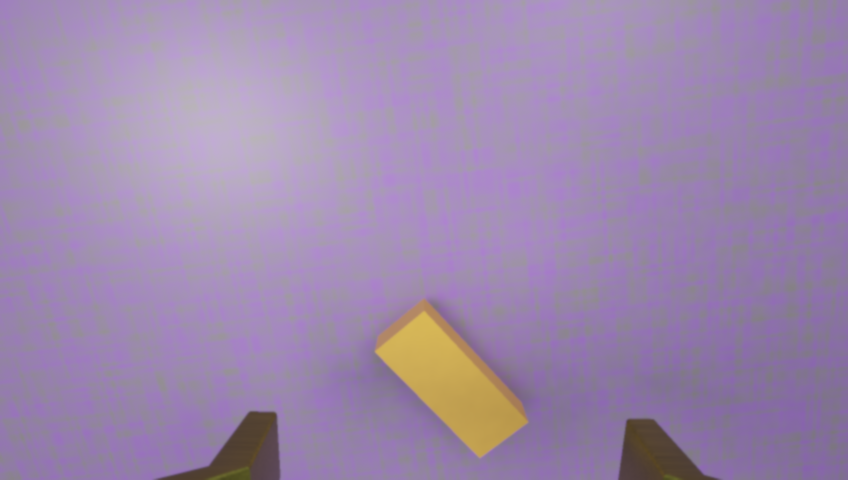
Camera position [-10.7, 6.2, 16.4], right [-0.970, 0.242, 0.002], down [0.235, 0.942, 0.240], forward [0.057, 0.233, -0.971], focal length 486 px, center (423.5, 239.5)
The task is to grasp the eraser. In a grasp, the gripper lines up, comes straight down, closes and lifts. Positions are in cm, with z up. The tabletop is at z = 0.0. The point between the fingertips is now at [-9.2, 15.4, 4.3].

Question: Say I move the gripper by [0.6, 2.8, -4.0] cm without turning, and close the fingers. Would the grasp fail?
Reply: Yes.

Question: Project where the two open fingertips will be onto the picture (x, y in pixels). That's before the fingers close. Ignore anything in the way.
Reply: [317, 443] and [576, 447]
